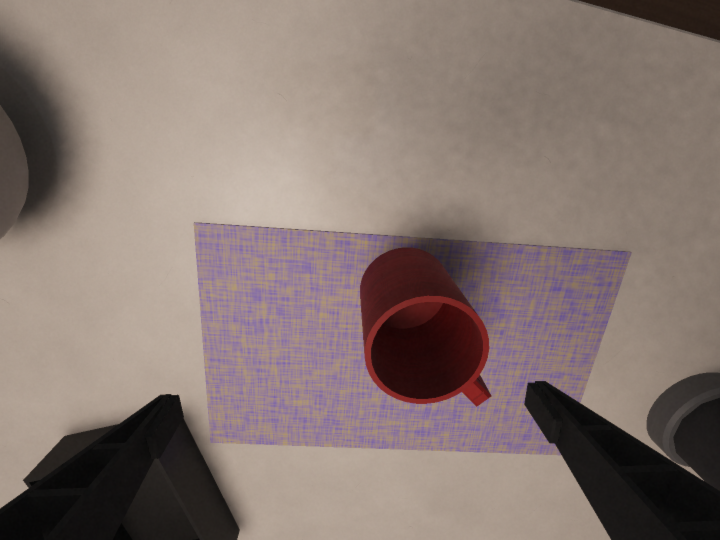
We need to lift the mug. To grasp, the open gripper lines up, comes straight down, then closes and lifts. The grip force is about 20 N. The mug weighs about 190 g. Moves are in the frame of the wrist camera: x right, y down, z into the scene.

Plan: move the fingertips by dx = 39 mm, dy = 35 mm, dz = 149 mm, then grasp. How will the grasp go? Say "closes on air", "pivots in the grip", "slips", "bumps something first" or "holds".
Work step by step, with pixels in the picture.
Open fingertips: [342, 377] and [485, 372]
Their height above the table: 52 mm
Way in: clear.
The fingers overlap it by 24 mm from their tips.
Width at the pads: 34 mm
Once gripped, the pads press on it head-on.
Weight: about 190 g
Center of mass: [418, 318], 49 mm horizontally from the middle of where it's gripped
The pads can hold that.
Answer: holds

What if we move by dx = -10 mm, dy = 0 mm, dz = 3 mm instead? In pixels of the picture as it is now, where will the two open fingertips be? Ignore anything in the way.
[152, 401] and [487, 389]

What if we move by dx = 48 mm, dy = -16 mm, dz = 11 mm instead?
[353, 341] and [659, 331]

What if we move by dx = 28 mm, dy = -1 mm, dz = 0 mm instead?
[280, 403] and [621, 390]

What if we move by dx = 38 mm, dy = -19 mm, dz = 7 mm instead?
[319, 334] and [637, 324]

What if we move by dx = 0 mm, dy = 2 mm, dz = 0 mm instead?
[182, 411] and [525, 399]

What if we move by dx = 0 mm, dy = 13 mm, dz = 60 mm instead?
[246, 384] and [466, 377]

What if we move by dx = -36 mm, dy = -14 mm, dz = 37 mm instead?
[133, 333] and [388, 325]
